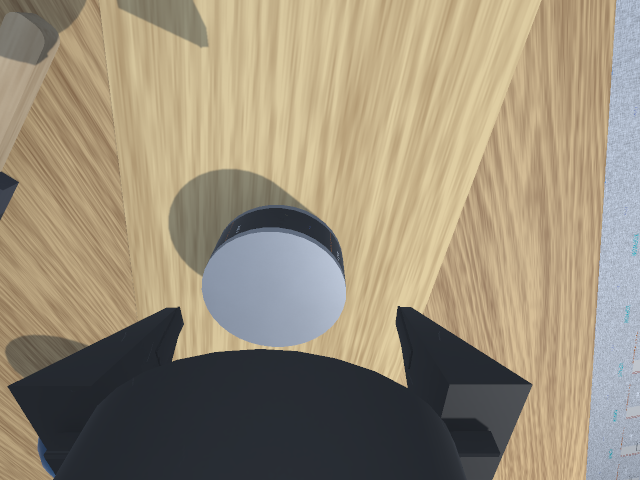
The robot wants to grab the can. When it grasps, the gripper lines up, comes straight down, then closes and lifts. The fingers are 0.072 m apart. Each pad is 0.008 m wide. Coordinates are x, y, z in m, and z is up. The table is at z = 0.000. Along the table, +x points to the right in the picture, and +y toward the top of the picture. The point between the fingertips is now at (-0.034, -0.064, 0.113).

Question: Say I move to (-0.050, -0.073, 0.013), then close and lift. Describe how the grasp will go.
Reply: It slips out as the fingers close.

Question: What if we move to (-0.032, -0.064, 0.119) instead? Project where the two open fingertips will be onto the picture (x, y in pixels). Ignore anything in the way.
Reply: (182, 327) and (405, 327)

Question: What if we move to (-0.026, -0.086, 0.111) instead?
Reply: (215, 358) and (410, 357)

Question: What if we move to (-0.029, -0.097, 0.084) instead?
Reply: (227, 327) and (387, 327)

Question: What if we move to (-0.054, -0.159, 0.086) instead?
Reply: (193, 419) and (330, 419)

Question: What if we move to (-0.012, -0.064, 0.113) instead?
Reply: (246, 315) and (461, 315)

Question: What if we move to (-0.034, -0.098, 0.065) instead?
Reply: (225, 304) and (371, 303)

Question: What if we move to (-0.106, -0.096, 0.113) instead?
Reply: (5, 381) and (196, 380)

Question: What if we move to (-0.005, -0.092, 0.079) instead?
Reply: (282, 313) and (440, 312)
